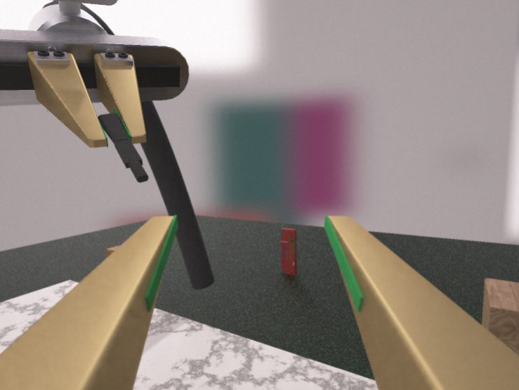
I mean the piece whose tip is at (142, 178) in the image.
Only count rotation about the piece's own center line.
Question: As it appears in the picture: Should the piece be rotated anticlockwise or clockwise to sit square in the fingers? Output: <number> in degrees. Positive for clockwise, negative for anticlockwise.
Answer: +4.7
